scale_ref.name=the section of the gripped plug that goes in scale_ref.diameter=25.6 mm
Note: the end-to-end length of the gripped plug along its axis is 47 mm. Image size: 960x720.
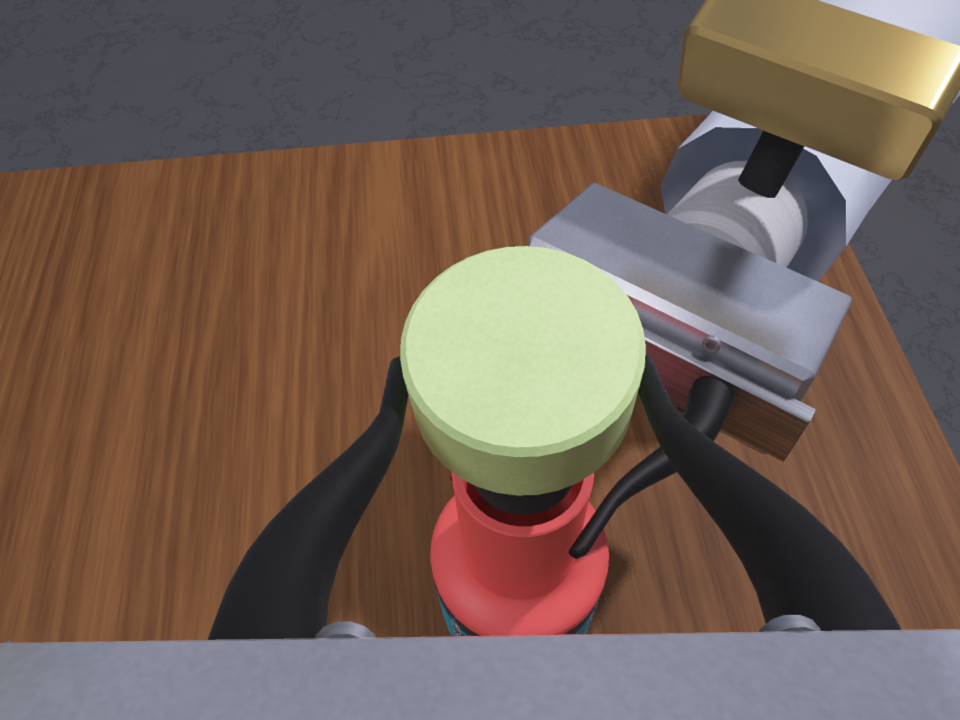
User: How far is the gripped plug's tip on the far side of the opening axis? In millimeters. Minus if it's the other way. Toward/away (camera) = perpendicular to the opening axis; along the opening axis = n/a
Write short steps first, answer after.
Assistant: Leading end at (523, 462), opening at (522, 467)
Gap along the axis ≈ 9.7 mm
Pushed straight in, it lands at (522, 482)
Its miss has a component of 14.8 px toward the camera
Scale that way ≈ 4.43 px/mm
Offset = 14.8 / 4.43 = 3.3 mm
=> -3.3
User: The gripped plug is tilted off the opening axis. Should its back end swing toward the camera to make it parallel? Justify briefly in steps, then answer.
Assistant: If it were straight, the gripped plug would be seen about 25° from end-on
It's seen about 22° from end-on
Its back end leans 25 - 22 = 3° toward the camera, so its leading end points away from the camera
=> no
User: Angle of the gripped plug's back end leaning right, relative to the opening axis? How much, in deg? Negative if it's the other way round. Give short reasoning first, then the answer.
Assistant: Leading end at (523, 462)
30 mm back along its center line: (522, 392)
If it were straight, that would be at (526, 385)
The difference has a component of 3.7 px left
At about 6.1 px/mm, that's 3.7 / 6.1 = 0.6 mm
Its back end leans asin(0.6 / 30) = 1° that way, so its leading end points right
=> -1
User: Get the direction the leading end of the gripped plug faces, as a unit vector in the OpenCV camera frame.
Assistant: [0.05, 0.50, 0.87]
